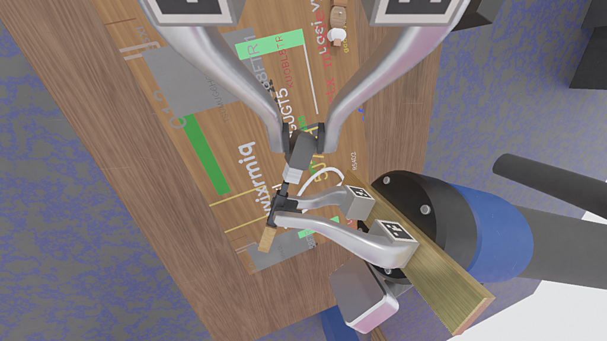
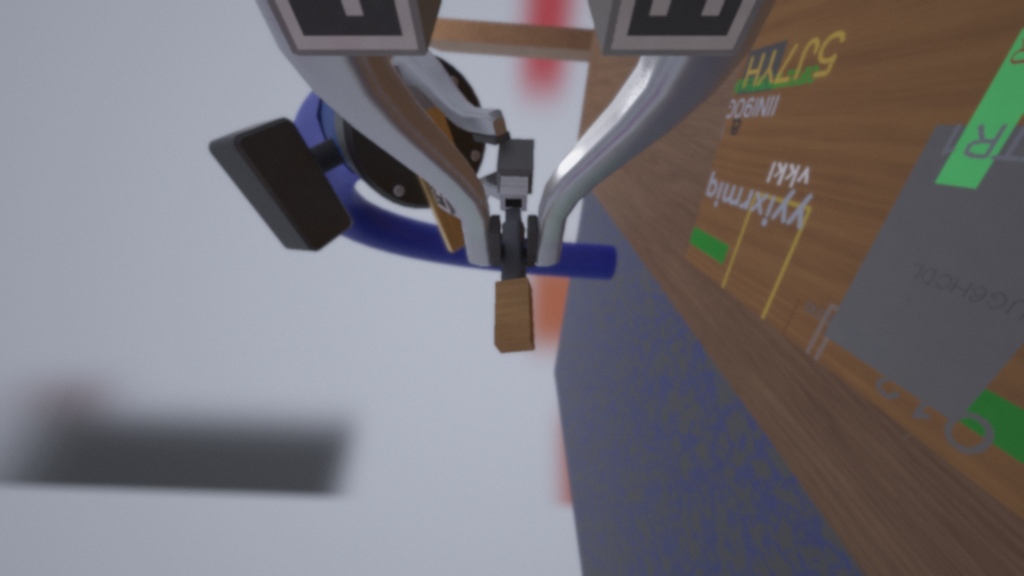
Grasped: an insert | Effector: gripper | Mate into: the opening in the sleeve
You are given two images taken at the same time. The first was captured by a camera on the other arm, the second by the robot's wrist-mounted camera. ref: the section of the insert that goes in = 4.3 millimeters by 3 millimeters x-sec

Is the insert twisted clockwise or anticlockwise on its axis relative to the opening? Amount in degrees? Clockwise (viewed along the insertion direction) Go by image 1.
Anticlockwise, 13.2°

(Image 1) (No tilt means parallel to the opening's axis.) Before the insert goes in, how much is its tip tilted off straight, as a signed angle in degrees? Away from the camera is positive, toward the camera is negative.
-3.1°

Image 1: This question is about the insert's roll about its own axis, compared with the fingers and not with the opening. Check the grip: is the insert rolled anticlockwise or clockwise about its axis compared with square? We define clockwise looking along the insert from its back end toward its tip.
Anticlockwise

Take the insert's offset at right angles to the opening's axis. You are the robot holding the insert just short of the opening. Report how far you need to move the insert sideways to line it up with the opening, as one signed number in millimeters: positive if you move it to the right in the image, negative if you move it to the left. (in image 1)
+1 mm

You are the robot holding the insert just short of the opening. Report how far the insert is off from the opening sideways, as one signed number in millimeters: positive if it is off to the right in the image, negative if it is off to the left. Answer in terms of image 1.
-1 mm

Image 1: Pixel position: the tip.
(286,182)

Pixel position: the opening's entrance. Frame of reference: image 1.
(290,179)

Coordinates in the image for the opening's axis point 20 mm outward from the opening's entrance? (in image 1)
(278,213)

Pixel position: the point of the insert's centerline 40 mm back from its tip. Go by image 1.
(264,244)

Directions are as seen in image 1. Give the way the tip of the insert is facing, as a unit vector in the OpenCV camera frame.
[0.33, -0.88, -0.34]

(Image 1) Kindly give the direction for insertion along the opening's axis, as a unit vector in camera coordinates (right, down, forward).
[0.32, -0.90, -0.29]

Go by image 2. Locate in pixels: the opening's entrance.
(513,203)

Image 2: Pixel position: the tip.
(513,211)

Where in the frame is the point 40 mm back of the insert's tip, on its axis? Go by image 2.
(514,341)

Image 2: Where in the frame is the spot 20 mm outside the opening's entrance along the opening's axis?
(509,259)

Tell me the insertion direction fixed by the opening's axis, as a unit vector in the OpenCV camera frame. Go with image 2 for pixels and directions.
[0.05, -0.86, 0.51]

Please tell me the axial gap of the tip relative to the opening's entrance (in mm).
2 mm

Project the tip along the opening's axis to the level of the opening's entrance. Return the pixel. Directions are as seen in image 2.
(513,206)

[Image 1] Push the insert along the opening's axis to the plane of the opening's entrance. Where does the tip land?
(287,178)

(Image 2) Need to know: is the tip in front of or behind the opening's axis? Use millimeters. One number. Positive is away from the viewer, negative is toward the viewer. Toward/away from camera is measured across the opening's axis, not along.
1

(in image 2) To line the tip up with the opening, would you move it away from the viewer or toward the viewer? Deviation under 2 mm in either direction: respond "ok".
ok
